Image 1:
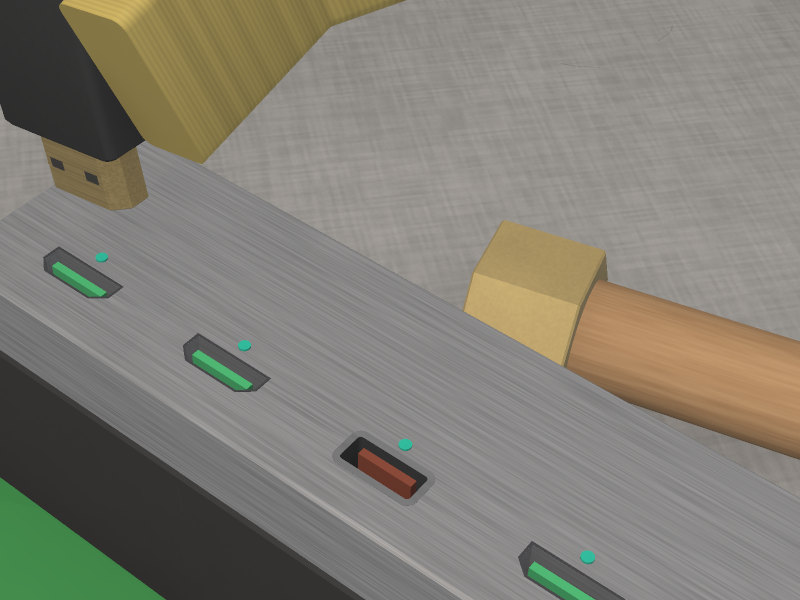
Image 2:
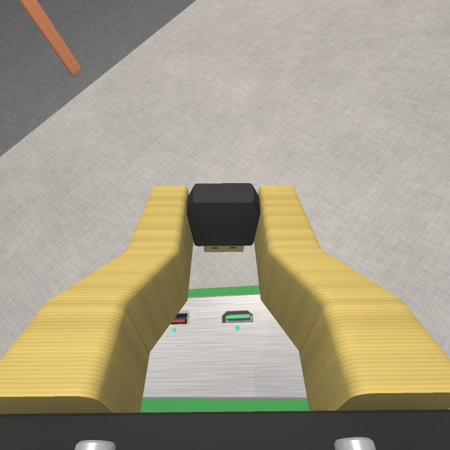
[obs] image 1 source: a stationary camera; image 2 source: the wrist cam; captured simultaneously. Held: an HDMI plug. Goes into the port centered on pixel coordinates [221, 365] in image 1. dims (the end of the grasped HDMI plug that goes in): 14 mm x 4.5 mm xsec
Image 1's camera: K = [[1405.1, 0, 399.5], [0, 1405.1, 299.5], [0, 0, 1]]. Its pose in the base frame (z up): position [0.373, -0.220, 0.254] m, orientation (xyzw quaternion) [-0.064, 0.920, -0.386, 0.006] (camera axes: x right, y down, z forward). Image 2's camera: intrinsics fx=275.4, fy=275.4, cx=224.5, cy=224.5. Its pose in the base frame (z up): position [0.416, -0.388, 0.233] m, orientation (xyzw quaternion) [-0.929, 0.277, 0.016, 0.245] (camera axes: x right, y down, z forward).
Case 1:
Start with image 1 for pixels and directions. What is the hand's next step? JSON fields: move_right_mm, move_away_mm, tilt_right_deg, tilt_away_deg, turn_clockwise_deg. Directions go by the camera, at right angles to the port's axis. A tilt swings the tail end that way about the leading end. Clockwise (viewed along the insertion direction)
{"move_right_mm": 14.2, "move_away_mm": 10.7, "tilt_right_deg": 6, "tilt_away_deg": -7, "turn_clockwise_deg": 0}
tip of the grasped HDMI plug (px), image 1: (96, 191)
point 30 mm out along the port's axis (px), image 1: (210, 217)
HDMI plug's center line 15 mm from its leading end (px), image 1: (66, 84)
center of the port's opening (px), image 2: (237, 316)
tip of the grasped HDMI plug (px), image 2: (223, 246)
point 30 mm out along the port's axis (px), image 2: (227, 304)
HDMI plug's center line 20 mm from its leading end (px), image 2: (223, 220)
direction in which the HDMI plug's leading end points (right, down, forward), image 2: [0.00, 0.45, 0.89]
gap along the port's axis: 45 mm
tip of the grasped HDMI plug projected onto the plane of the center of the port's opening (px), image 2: (238, 280)
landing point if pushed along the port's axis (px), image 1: (131, 430)
